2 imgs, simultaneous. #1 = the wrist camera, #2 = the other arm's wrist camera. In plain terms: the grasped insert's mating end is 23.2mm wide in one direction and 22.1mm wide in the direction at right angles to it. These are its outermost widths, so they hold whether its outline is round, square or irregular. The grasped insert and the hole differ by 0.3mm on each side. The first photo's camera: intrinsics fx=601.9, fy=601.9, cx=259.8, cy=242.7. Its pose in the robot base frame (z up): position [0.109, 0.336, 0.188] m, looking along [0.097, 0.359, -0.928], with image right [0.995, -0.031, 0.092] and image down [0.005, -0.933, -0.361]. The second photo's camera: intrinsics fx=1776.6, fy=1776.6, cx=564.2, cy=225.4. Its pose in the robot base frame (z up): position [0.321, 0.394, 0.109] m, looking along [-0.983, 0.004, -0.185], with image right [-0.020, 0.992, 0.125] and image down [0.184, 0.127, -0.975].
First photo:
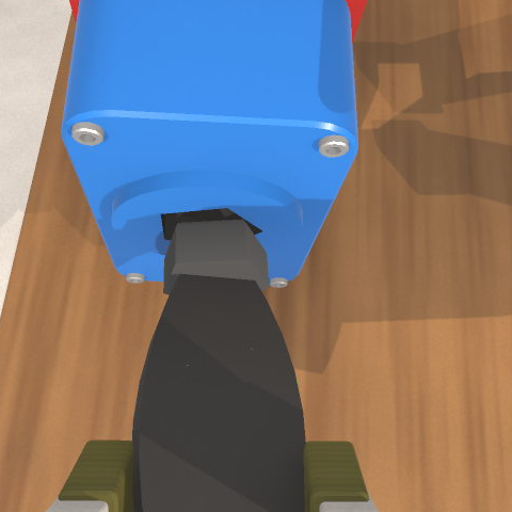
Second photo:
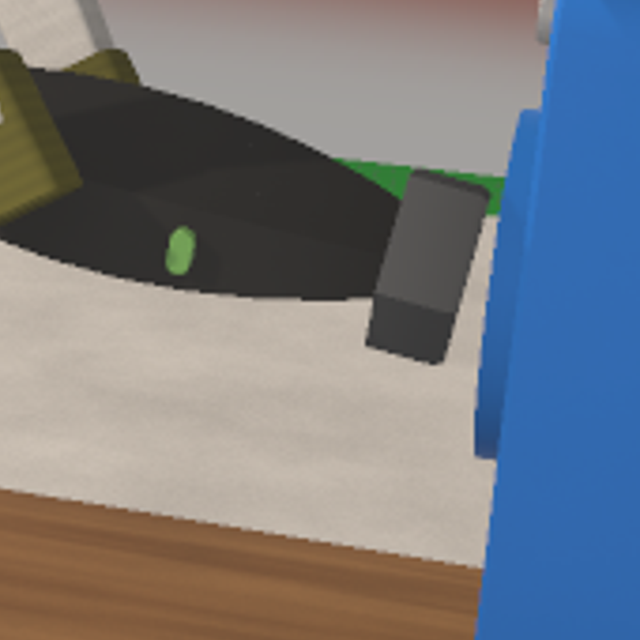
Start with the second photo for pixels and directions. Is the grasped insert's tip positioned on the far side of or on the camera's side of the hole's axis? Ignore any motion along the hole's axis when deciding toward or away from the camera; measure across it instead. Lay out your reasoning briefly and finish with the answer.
The second photo: tip at (469, 271), hole at (501, 282)
The first photo: tip at (214, 243), hole at (208, 229)
Let g be the gap along the axis, d the offset away from the second photo's camera, and s the offset downward in the second photo
s ≈ -0.8 mm
In the second photo it looks 3.9 mm out along the axis: 1.0 g - 0.06 d = 3.9
In the first photo it looks 1.5 mm across the axis (right is positive): -0.98 d + 0.22 s = 1.5
Solving: g = 3.8 mm, d = -1.7 mm
=> Camera's side
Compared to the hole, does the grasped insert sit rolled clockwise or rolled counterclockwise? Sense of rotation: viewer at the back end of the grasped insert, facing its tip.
Clockwise
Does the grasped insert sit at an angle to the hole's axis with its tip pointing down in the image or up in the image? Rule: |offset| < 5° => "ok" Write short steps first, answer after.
Tip at (469, 271)
30 mm back along its center line: (228, 203)
If it were straight, that would be at (224, 238)
The difference has a component of 34.6 px up in the image
At about 8.32 px/mm, that's 34.6 / 8.32 = 4.2 mm
Its back end leans asin(4.2 / 30) = 8° that way, so its tip points down in the image
=> Down
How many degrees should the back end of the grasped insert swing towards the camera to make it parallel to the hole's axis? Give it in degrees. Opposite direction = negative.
-5
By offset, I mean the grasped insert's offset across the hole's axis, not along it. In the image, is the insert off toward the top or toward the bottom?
Top
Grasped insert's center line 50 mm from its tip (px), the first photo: (219, 483)
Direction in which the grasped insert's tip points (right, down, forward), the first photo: [-0.06, -0.87, 0.50]
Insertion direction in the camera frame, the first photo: [0.00, -0.93, 0.36]
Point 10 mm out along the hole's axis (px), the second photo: (419, 271)
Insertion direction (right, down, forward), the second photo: [0.99, 0.13, -0.03]
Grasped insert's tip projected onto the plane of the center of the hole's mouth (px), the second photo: (501, 276)
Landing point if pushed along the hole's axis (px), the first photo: (214, 227)
